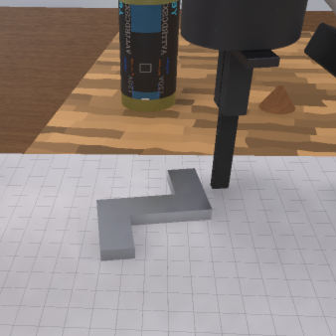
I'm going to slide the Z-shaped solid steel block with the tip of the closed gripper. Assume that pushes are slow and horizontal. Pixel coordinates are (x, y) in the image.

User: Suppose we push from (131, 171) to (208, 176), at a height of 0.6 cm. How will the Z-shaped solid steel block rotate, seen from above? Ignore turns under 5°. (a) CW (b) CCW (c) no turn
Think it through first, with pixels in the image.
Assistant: In the image, it goes mostly right.
The center of mass is at (153, 209).
The push's line passes above the center of mass.
Pushing right, above the center of mass, turns it clockwise.
Answer: a
